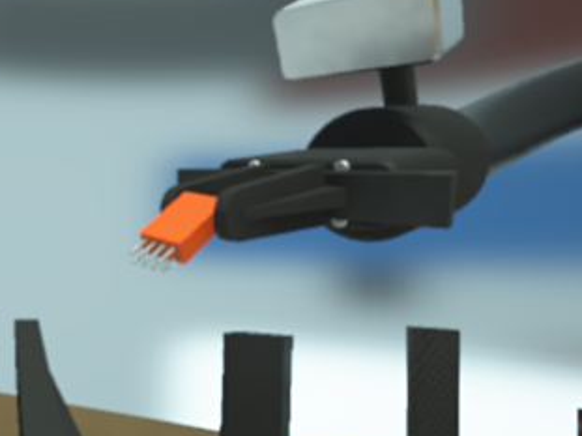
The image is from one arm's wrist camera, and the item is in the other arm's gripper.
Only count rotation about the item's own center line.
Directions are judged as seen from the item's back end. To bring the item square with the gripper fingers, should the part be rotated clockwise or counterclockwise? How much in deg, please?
7° clockwise
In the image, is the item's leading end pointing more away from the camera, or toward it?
Toward
